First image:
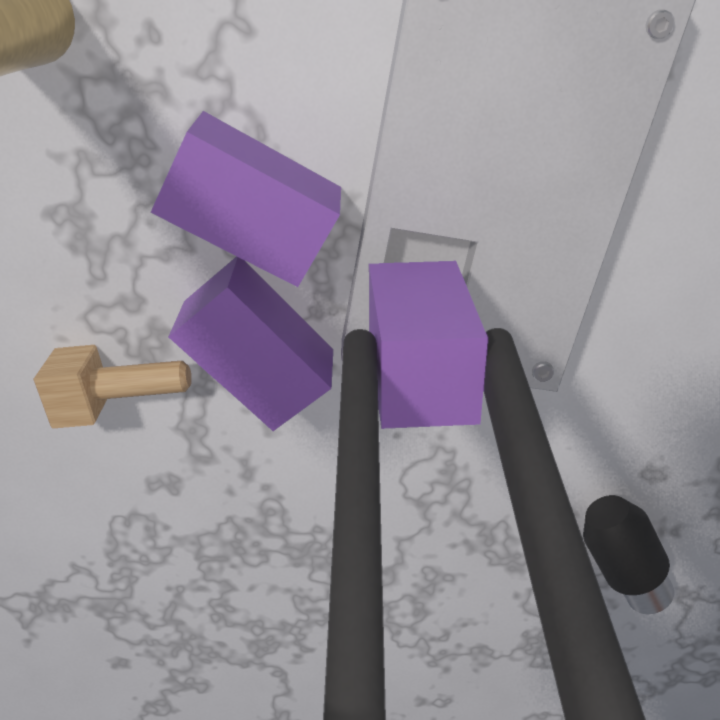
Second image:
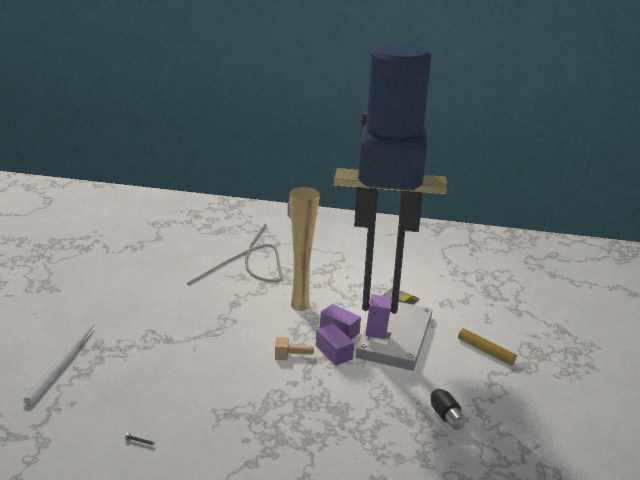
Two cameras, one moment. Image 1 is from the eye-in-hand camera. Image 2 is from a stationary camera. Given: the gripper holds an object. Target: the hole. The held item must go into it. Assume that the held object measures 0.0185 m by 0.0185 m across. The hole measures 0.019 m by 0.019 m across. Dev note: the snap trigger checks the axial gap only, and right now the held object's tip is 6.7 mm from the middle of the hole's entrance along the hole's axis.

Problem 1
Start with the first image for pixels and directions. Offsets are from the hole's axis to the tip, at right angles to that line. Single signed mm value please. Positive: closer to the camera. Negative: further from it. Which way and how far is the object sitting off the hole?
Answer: -2.3
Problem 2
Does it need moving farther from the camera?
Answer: No.
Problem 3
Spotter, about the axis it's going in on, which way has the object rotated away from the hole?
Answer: Counterclockwise
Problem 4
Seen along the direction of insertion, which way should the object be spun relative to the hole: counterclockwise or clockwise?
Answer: It should be spun clockwise.
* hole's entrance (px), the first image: (425, 276)
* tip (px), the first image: (411, 301)
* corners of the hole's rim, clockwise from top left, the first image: (391, 229), (477, 243), (457, 320), (376, 307)
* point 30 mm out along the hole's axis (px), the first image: (438, 340)
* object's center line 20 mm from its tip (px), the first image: (423, 347)
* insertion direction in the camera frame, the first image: [-0.01, -0.50, 0.86]
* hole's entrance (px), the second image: (379, 336)
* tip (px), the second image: (375, 331)
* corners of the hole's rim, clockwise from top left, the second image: (371, 328), (391, 332), (387, 344), (366, 339)
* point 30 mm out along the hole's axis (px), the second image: (382, 308)
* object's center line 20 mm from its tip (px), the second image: (378, 313)
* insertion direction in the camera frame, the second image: [-0.05, 0.88, 0.48]
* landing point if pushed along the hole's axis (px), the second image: (375, 337)
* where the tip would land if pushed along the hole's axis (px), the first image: (409, 288)
